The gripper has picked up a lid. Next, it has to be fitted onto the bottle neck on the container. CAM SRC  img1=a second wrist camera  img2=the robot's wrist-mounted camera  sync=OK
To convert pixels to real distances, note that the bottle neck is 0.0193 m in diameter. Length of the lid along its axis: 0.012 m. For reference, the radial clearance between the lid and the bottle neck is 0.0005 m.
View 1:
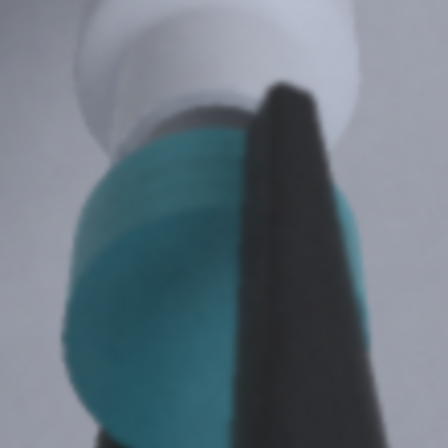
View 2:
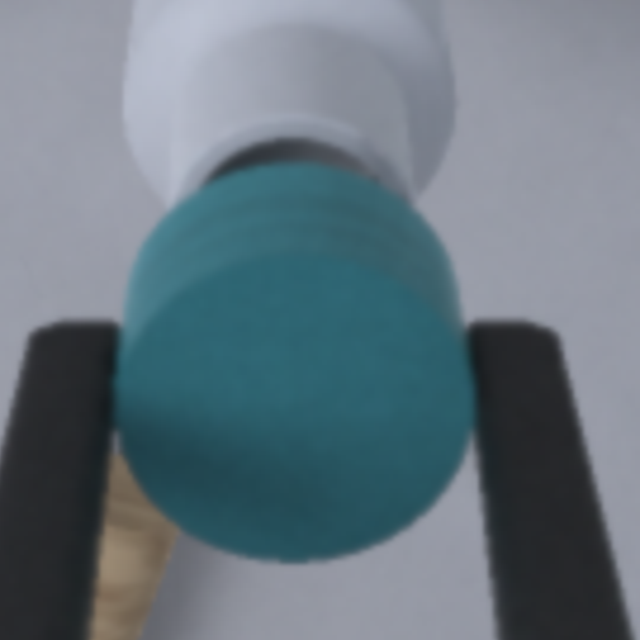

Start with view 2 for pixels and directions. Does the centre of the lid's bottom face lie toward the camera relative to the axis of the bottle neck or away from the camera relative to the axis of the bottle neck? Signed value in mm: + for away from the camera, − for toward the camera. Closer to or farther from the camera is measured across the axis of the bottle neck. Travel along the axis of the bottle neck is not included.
0.0

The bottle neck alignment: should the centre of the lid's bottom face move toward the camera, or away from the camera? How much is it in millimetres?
0.0 mm

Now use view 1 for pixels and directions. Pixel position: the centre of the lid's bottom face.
(216,254)

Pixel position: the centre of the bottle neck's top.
(216,183)

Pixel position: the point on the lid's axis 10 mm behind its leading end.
(215,326)

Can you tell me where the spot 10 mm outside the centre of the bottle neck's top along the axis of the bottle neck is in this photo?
(216,247)

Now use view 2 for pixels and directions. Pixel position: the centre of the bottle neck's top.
(291,230)

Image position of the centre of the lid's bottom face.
(292,310)

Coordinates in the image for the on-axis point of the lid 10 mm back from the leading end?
(294,393)

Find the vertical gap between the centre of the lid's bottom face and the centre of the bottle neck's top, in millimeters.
11.0 mm

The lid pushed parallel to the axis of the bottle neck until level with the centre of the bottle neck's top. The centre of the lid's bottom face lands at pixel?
(291,230)

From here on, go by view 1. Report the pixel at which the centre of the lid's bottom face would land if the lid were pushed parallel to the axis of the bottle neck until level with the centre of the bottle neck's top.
(216,183)
